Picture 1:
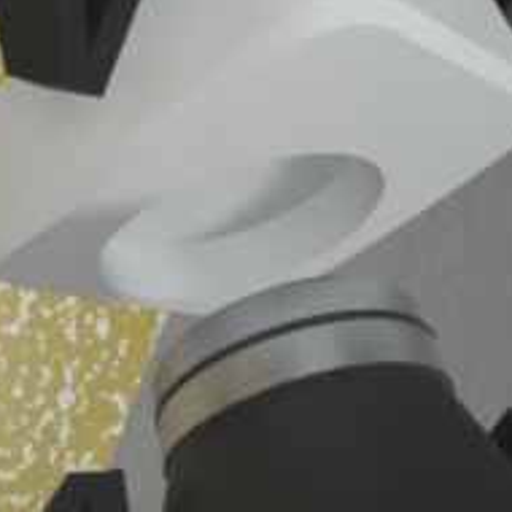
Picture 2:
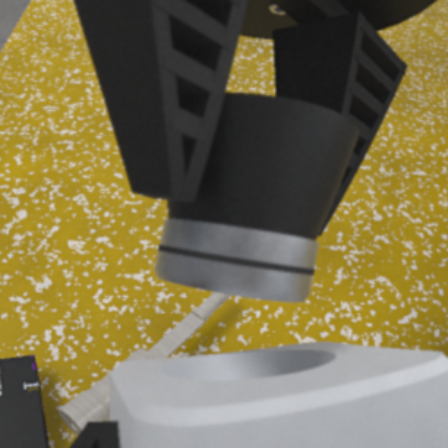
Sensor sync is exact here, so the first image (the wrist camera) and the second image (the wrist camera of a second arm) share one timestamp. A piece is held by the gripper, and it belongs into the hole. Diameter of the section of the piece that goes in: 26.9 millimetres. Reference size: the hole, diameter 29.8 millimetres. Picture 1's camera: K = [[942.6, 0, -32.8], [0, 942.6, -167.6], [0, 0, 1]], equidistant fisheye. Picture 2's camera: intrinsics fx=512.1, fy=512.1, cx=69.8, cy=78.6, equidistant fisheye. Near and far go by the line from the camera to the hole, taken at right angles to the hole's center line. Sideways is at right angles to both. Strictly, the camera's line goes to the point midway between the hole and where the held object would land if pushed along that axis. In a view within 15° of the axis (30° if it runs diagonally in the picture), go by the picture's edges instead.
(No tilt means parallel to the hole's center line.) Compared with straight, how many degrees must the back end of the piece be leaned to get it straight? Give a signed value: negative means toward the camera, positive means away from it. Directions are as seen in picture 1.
+15°
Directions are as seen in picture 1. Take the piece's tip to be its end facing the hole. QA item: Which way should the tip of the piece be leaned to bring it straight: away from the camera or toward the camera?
The tip should be leaned 15° toward the camera.
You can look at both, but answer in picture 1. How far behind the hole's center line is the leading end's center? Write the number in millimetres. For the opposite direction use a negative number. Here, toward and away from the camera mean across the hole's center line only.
2
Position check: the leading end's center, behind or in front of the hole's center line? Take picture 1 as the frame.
Behind
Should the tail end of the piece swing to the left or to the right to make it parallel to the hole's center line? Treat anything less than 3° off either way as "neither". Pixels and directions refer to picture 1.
neither
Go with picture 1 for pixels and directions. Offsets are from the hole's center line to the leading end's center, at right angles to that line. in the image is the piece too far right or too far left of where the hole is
too far right
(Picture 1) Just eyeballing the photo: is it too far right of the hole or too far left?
It's too far right.
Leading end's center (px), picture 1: [289, 355]
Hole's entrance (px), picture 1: [244, 235]
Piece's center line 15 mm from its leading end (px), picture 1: [324, 490]
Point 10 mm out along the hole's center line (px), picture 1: [271, 324]
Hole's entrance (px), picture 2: [247, 363]
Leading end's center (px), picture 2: [230, 289]
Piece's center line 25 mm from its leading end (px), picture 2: [255, 146]
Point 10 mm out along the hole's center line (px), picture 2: [245, 306]
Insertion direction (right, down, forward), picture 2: [0.00, 0.91, -0.40]
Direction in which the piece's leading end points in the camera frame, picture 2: [-0.22, 0.93, -0.28]
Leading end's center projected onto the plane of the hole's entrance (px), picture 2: [232, 364]
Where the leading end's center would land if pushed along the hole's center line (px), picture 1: [254, 241]
